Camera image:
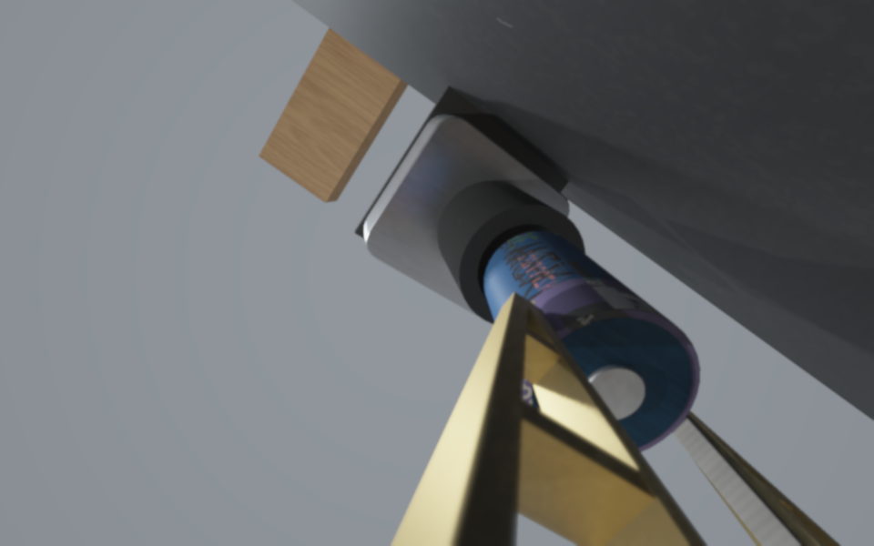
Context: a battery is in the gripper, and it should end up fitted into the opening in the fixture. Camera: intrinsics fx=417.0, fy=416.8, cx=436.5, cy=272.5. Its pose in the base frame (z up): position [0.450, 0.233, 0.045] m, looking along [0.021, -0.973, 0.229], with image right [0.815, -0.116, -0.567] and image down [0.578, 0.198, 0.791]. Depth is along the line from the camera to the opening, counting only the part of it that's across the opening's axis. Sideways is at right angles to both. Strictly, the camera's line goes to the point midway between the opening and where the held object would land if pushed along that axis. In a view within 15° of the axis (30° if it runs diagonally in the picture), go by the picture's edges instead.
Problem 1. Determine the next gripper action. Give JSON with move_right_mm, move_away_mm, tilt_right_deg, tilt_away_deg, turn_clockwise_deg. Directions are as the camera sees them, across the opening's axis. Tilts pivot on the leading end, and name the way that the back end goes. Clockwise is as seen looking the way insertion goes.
{"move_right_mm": -0.2, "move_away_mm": 2.1, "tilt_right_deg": 4, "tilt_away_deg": 9, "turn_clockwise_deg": 0}
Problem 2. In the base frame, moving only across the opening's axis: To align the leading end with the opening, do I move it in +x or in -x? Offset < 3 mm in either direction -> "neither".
neither
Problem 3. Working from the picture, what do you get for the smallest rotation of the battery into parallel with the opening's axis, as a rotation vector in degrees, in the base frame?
[-2, 1, -10]
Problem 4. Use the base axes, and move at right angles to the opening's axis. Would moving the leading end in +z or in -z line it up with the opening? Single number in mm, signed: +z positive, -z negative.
1
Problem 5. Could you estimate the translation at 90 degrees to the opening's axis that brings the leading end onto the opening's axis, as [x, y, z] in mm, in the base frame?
[1.9, -0.7, 0.6]
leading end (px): [534, 280]
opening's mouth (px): [523, 269]
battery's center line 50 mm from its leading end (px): [590, 360]
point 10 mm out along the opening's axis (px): [534, 281]
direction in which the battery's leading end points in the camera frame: [-0.01, -0.32, 0.95]
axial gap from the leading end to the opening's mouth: 13 mm
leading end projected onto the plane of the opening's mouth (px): [520, 265]
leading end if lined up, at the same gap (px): [538, 285]
